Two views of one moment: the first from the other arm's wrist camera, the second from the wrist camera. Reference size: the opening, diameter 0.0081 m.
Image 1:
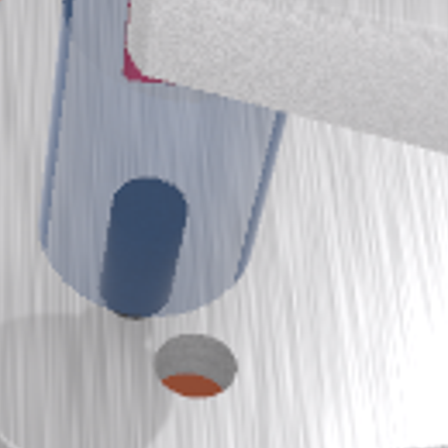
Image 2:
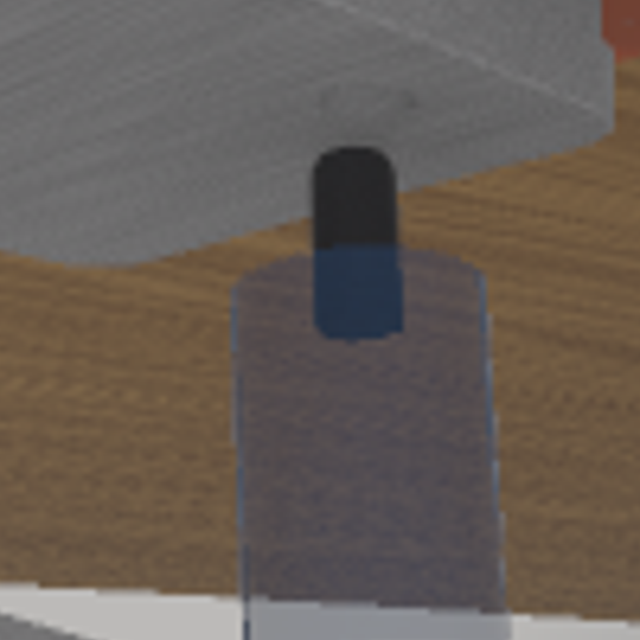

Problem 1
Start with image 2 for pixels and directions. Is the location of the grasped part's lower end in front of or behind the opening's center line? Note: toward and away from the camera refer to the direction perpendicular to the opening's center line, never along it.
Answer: behind

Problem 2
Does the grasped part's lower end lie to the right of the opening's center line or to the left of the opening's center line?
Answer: left

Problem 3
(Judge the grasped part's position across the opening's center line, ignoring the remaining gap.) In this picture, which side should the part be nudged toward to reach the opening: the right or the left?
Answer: It should be nudged toward the right.

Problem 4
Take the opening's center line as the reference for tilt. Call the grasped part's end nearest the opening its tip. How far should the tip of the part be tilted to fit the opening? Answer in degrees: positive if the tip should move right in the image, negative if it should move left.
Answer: +3°

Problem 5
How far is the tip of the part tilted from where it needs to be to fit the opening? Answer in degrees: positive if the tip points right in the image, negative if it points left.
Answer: -3°

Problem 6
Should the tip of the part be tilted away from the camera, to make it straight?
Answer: No

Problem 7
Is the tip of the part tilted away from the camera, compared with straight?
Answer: Yes
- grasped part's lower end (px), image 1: x=133, y=295
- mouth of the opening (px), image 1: x=195, y=365
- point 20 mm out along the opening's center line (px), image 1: x=217, y=225
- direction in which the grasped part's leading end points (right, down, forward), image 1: [0.00, 0.50, 0.87]
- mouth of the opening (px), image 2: x=366, y=100
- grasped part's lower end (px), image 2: x=352, y=160
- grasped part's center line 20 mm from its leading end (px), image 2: x=363, y=394
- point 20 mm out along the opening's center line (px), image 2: x=361, y=351
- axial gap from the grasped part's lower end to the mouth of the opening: 1.9 mm
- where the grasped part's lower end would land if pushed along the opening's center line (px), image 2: x=352, y=138
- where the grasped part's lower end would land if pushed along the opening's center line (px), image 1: x=132, y=308
